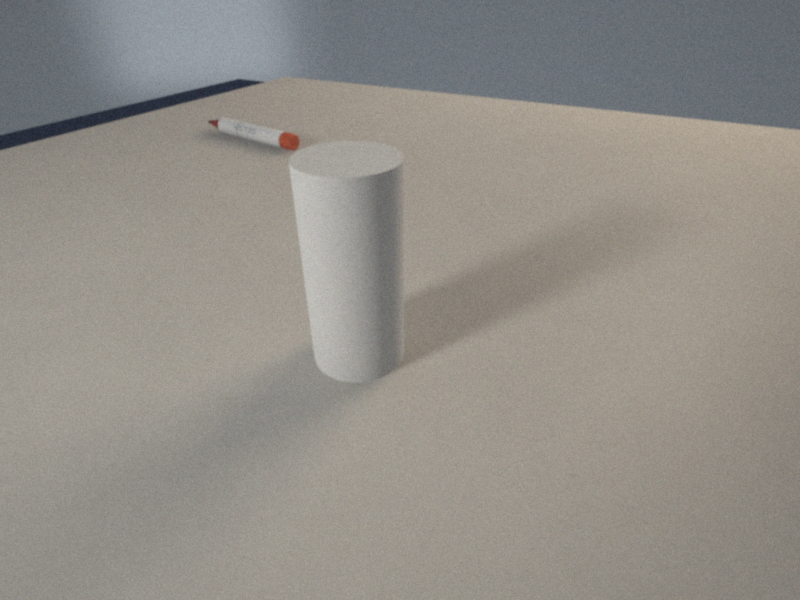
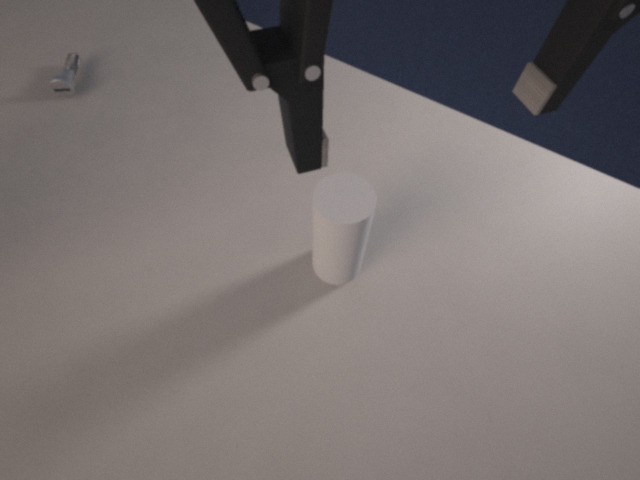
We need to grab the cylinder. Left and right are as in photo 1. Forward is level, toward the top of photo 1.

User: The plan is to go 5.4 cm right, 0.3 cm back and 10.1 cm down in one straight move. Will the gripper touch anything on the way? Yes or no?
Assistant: No
